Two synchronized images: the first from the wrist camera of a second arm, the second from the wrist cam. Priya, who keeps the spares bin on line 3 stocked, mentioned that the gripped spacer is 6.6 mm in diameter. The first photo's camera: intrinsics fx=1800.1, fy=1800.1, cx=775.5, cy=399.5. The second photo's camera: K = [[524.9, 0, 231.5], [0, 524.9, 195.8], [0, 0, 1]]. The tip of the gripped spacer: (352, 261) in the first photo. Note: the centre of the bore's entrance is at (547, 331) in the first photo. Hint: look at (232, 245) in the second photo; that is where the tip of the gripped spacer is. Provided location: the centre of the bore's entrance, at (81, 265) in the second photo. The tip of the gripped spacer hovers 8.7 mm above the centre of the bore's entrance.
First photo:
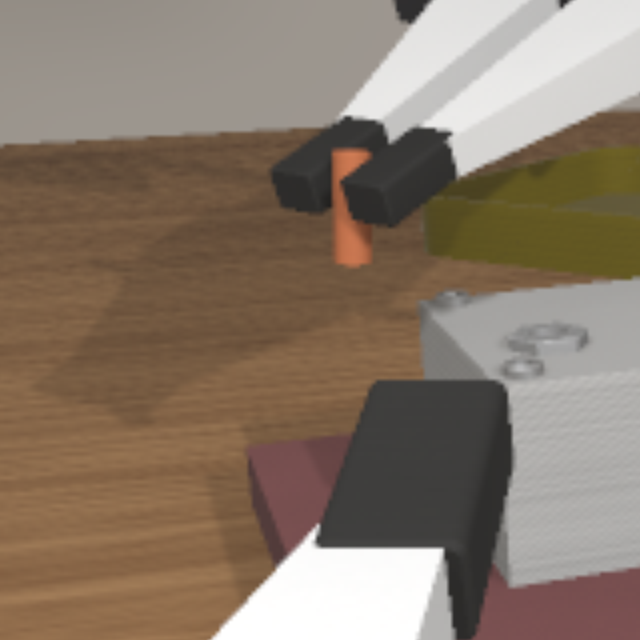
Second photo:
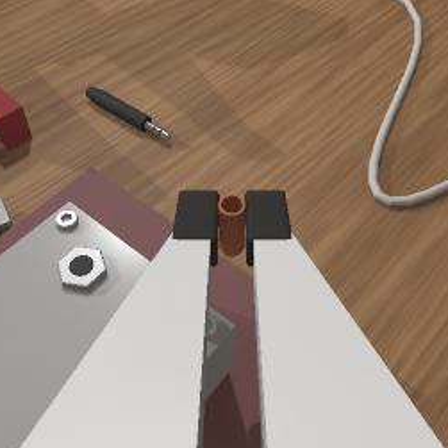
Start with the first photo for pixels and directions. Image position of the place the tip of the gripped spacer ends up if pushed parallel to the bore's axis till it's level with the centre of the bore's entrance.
(357, 309)
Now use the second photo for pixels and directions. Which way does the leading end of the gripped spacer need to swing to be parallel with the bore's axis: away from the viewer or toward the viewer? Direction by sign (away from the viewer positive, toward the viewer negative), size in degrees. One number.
-2.1
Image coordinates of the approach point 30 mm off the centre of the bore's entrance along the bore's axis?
(59, 198)
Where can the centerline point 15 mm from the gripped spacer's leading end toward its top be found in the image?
(232, 214)
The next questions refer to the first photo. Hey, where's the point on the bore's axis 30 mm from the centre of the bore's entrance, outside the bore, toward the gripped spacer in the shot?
(538, 155)
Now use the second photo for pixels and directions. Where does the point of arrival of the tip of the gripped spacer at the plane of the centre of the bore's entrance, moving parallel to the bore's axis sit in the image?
(230, 262)
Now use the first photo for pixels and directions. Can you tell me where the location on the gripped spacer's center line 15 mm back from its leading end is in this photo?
(351, 177)
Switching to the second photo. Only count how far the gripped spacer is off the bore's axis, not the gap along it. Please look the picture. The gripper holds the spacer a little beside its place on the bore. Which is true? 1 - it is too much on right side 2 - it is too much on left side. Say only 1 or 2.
1
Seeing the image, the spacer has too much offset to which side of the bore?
The right
